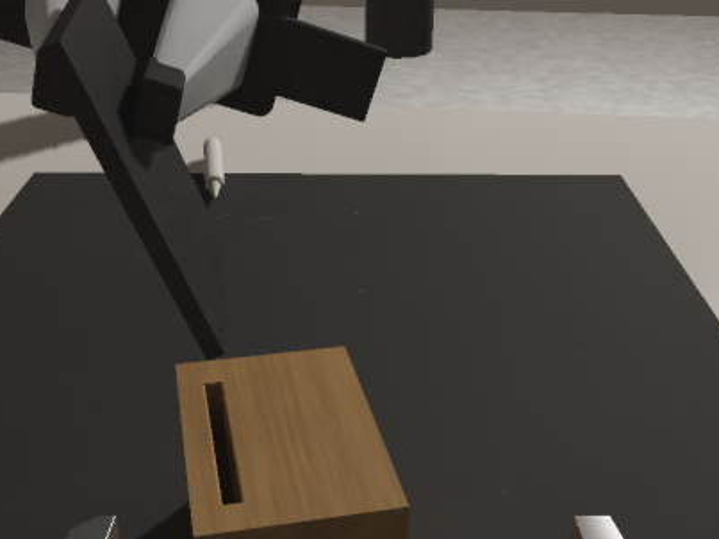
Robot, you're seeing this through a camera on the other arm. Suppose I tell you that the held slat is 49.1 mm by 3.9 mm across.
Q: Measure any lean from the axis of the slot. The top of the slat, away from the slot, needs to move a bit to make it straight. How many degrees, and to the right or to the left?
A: 19° to the right

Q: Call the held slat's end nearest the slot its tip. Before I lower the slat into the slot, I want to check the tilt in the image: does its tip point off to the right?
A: Yes

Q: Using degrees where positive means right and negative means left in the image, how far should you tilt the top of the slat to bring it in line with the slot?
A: 19°

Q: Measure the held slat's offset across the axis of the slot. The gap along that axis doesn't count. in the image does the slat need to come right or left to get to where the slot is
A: left

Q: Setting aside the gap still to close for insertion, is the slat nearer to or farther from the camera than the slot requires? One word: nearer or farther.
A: farther

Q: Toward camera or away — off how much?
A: 3.0 mm away from the camera.

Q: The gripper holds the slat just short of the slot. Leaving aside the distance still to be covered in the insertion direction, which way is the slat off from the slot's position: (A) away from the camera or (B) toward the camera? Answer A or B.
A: A

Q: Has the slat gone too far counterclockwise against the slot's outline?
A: No
